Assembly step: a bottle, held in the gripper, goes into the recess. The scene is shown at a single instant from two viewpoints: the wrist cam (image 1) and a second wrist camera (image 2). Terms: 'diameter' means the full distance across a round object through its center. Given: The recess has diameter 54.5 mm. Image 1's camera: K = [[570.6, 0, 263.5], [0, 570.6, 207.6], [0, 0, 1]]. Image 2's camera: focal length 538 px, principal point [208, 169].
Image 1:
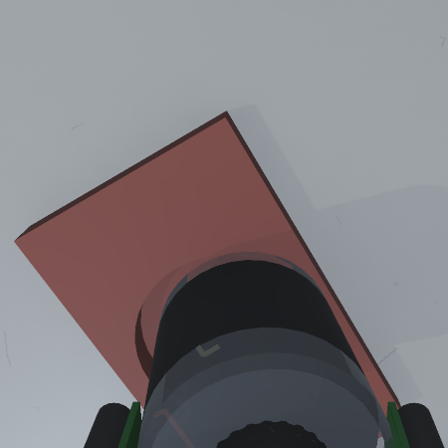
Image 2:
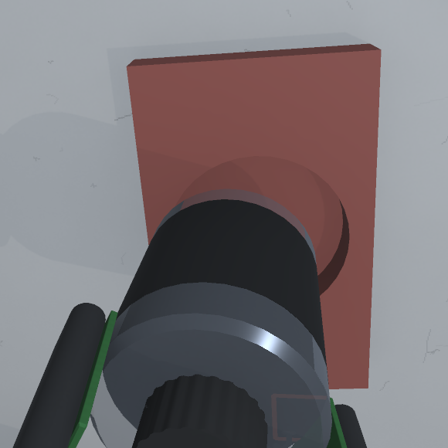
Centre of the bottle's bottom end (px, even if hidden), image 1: [245, 330]
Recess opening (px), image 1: [227, 340]
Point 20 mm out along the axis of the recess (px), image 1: [225, 380]
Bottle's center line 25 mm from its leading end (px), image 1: [253, 377]
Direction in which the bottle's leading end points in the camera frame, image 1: [-0.10, -0.25, 0.96]
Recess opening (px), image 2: [258, 241]
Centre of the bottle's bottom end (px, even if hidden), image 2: [232, 261]
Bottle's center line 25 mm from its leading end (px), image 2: [223, 313]
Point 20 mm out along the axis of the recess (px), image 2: [261, 276]
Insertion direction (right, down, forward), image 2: [0.04, -0.35, 0.94]
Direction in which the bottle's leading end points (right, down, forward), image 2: [0.13, -0.37, 0.92]
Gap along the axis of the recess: 5.8 mm
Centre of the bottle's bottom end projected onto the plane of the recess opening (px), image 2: [232, 251]
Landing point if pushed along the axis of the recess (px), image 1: [245, 320]

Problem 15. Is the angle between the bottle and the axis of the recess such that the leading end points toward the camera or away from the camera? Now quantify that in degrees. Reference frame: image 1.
Away, 4 degrees

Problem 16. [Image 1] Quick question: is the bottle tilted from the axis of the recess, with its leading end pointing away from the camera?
Yes

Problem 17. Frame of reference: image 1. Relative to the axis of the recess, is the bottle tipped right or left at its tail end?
Right

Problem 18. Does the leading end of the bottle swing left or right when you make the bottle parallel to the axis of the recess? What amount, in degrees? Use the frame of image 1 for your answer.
Right, 4 degrees

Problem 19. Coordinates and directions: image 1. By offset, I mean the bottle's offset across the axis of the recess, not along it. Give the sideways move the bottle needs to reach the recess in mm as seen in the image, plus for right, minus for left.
-5.1 mm

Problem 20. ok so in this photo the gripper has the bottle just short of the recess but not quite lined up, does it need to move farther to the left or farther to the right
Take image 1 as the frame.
farther to the left

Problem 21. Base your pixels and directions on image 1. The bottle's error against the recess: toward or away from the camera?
Toward

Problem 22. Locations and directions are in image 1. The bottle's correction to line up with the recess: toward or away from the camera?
Away

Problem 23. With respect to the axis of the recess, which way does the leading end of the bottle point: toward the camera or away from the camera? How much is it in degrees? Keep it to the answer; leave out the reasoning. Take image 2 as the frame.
Toward, 1 degree
